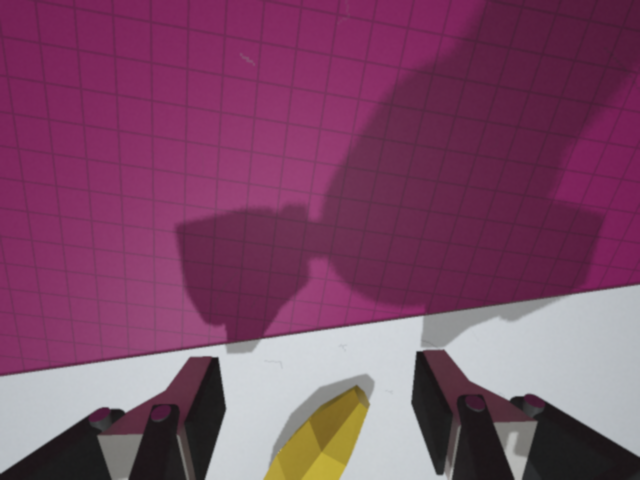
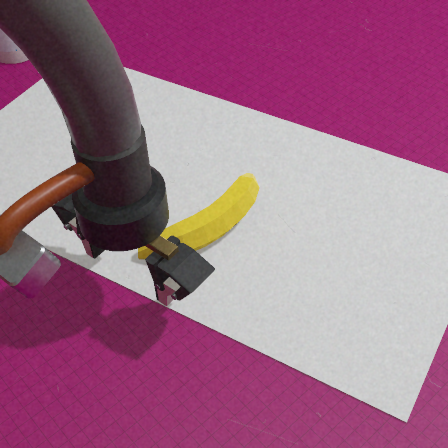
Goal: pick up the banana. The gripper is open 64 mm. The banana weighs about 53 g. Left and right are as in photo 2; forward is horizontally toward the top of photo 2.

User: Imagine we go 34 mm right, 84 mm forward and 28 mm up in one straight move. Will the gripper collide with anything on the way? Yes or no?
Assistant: No
